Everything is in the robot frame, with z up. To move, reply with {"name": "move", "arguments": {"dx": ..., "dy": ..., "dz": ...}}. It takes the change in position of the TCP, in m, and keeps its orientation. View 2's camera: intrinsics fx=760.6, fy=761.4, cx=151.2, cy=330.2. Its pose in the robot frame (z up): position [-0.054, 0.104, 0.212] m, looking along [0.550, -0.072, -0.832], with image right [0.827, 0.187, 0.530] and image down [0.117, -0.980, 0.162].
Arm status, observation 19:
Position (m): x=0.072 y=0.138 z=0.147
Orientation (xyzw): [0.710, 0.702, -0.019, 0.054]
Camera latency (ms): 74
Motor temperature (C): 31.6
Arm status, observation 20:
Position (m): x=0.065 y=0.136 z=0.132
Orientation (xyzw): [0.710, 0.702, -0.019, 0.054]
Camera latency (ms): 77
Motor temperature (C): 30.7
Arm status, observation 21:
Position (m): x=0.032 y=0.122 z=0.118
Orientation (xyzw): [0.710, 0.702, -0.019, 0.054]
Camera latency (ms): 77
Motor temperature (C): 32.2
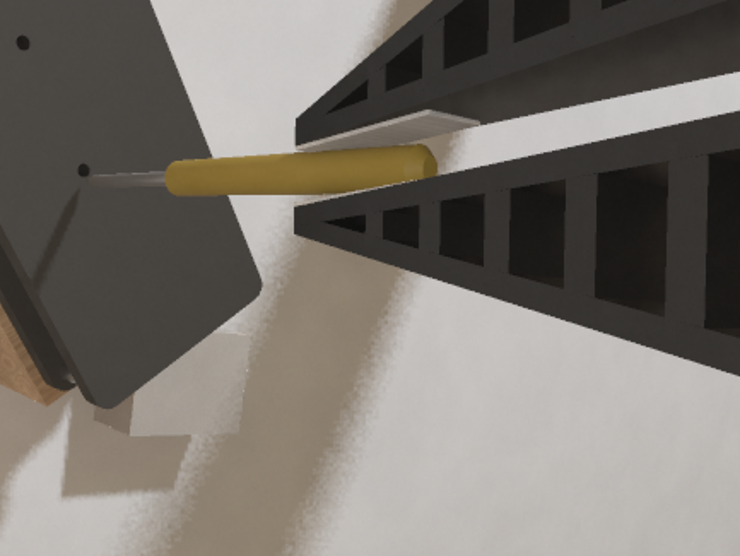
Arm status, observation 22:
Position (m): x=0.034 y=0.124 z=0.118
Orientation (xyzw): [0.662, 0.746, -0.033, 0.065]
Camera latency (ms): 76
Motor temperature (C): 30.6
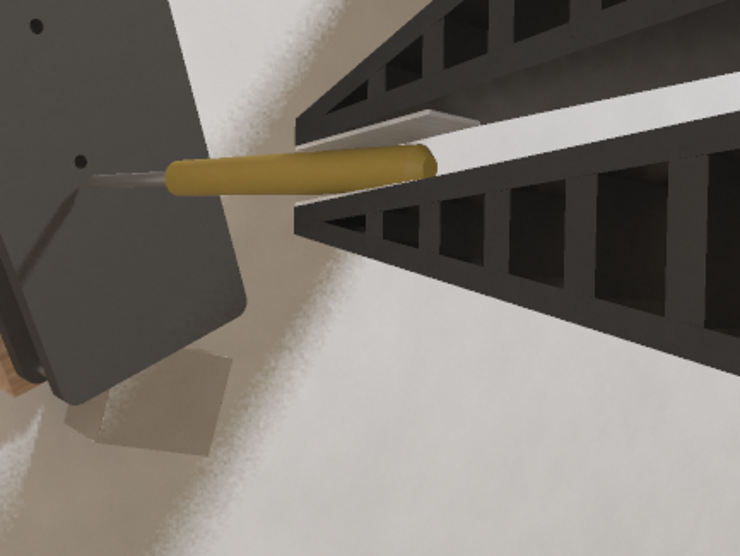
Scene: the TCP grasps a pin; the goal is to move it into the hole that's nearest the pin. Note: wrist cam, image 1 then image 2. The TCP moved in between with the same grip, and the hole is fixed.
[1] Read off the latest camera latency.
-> 76 ms
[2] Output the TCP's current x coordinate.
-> 0.034 m
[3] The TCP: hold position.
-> {"name": "move", "arguments": {"dx": 0.000, "dy": 0.000, "dz": 0.000}}
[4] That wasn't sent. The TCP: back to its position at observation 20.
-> {"name": "move", "arguments": {"dx": 0.031, "dy": 0.012, "dz": 0.014}}
